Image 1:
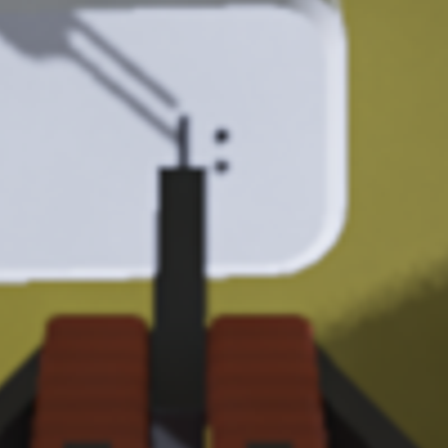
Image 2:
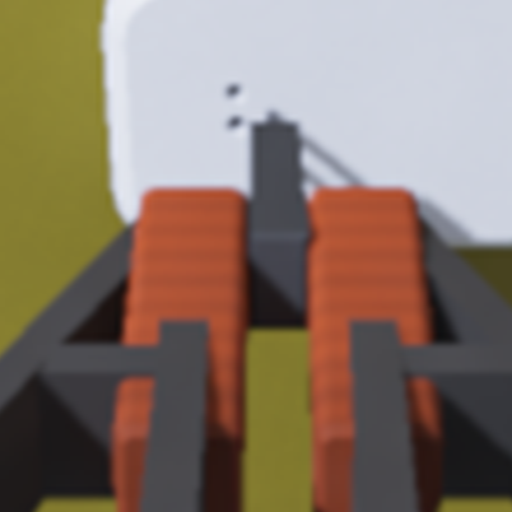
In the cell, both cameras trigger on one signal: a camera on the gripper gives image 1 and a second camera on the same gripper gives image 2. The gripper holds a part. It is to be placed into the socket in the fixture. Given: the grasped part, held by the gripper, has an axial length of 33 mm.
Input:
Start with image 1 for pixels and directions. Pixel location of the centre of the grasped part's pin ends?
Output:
(184, 133)
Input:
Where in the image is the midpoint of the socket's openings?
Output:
(220, 151)
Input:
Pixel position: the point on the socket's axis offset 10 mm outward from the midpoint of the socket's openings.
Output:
(222, 212)
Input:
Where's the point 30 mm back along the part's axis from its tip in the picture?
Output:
(178, 413)
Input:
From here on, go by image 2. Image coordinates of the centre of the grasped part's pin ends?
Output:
(272, 133)
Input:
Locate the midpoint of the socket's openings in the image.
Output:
(235, 109)
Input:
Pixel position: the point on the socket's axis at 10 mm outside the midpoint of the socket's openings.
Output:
(233, 174)
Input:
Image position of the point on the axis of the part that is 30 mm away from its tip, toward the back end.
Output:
(278, 266)
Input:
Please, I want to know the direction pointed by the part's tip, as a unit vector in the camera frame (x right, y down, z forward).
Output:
[-0.02, -0.28, 0.96]
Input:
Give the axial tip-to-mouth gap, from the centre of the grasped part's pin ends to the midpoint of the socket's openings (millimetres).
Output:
0.5 mm
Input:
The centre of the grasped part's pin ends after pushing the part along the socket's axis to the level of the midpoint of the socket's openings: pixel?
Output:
(272, 129)
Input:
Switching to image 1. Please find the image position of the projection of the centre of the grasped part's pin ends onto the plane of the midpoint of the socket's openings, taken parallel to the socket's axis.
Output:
(184, 130)
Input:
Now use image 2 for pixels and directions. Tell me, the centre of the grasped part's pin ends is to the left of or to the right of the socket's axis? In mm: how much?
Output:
right, 2.7 mm
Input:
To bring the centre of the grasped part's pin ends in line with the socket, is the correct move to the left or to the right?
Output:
left
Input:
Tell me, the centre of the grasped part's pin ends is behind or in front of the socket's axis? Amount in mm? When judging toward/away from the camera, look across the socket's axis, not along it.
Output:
behind, 1.6 mm
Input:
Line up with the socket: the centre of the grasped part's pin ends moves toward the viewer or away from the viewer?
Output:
toward
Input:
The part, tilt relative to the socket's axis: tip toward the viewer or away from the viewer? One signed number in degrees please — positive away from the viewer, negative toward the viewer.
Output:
11
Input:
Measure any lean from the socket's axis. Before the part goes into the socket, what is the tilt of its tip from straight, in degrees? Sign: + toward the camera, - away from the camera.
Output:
-11°
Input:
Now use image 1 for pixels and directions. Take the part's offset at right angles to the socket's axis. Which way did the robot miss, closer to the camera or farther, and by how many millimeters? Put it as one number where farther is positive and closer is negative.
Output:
-1.7 mm
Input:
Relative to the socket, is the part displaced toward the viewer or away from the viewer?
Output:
Toward the viewer
